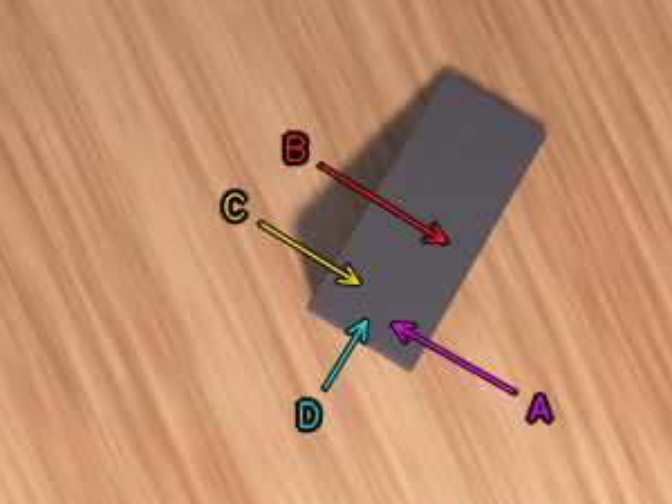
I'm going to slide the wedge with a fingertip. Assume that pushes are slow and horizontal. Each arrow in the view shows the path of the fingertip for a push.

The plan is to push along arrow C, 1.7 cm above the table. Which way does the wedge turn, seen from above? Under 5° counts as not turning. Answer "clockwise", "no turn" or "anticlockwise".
anticlockwise
